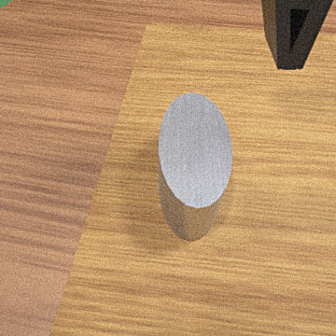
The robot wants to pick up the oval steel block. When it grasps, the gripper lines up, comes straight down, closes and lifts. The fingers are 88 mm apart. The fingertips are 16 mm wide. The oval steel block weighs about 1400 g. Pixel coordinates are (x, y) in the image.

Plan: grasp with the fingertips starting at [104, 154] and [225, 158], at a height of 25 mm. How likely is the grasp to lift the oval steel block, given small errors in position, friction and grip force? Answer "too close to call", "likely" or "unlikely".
too close to call
